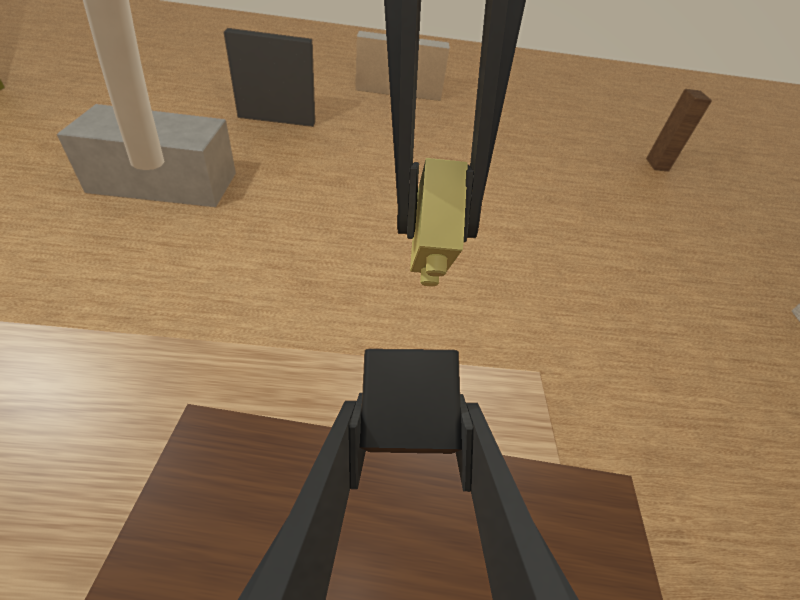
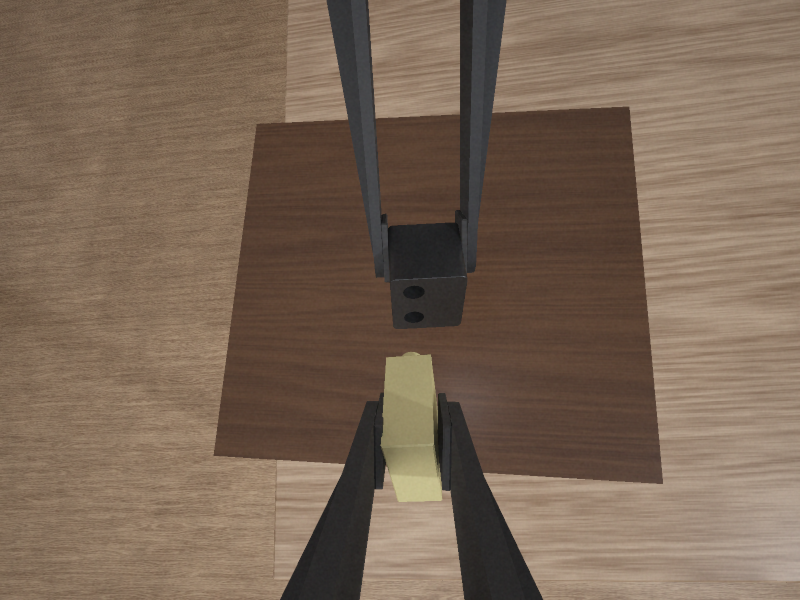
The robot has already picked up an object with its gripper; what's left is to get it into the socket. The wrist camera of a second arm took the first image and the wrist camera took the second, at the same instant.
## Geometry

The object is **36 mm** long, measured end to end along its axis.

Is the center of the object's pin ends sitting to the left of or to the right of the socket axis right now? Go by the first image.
right
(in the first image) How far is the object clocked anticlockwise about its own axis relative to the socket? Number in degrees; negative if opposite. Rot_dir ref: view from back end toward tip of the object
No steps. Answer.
6
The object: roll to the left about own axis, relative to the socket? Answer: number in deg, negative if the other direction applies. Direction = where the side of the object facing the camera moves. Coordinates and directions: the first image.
-6
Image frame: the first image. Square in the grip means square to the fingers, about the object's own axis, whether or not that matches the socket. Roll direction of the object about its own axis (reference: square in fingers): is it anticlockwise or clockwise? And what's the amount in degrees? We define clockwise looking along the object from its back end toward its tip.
6° anticlockwise
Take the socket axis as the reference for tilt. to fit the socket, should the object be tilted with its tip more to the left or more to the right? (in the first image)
right
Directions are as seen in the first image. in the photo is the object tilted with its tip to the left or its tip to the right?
left
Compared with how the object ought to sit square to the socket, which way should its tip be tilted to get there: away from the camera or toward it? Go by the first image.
Toward it
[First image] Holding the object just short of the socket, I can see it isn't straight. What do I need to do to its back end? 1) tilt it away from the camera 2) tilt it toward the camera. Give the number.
1
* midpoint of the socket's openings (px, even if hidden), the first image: (427,362)
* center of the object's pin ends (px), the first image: (432,280)
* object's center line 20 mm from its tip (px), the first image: (436,223)
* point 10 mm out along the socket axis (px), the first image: (427,331)
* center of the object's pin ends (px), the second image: (414,372)
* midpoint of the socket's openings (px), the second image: (414,305)
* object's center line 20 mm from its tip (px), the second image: (414,426)
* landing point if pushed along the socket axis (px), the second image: (409,304)
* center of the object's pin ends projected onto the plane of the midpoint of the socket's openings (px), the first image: (433,361)
